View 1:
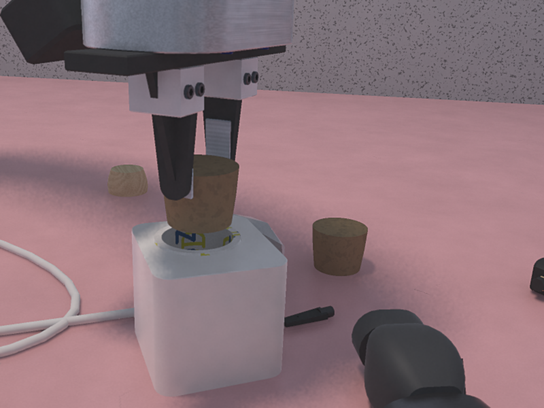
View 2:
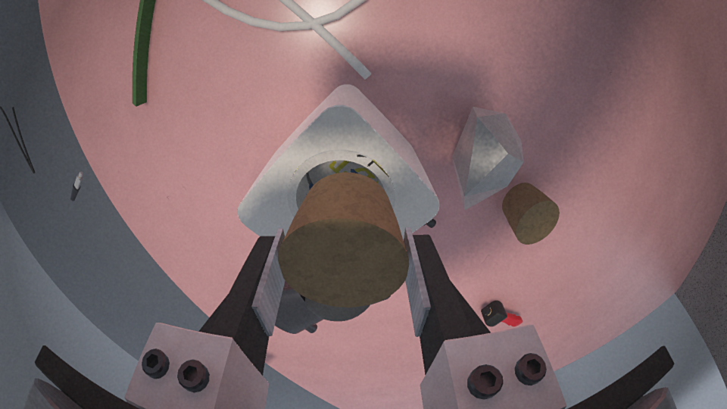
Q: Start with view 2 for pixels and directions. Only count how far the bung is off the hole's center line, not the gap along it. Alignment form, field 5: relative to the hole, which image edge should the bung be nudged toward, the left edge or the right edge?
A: Left edge

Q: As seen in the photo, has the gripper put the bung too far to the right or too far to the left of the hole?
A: It has put it too far to the right.

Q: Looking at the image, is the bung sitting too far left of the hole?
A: No

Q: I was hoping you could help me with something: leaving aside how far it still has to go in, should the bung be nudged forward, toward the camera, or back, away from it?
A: back
